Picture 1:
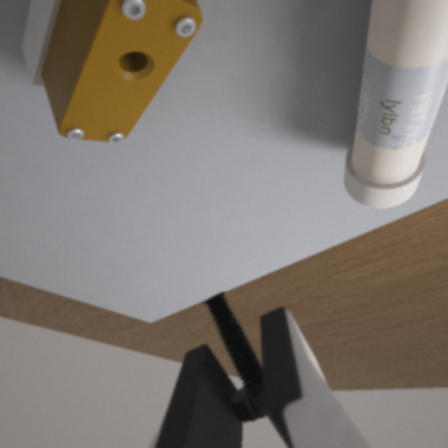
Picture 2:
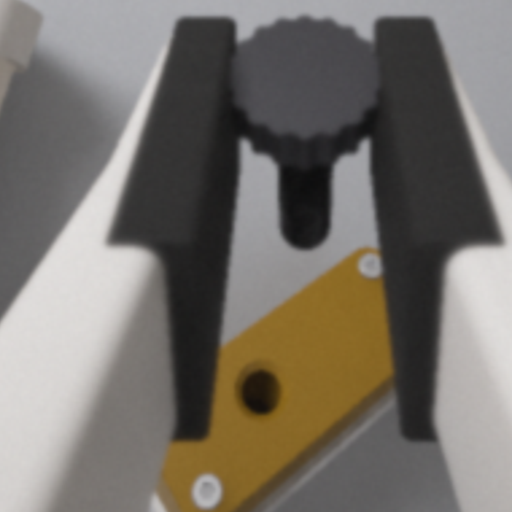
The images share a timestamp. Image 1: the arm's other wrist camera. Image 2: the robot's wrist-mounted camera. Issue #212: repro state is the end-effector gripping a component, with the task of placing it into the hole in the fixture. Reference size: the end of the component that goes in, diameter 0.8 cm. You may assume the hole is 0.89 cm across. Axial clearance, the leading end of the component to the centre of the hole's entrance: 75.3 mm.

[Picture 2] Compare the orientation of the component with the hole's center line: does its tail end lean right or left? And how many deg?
Left, 9 degrees
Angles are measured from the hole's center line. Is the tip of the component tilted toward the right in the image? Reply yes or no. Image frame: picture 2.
yes
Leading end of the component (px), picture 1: [213, 296]
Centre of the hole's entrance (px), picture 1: [134, 66]
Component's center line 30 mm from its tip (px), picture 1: [258, 386]
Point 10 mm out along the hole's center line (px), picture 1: [144, 96]
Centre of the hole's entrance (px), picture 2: [262, 389]
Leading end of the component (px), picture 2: [305, 227]
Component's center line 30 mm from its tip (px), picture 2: [305, 101]
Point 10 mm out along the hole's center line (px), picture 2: [267, 374]
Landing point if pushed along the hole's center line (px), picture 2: [253, 389]
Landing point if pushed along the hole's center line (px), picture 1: [140, 63]
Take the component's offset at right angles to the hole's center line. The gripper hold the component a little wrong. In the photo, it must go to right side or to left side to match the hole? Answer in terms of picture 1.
Left side
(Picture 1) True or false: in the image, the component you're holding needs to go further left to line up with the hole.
True
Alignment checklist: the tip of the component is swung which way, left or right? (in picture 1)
left
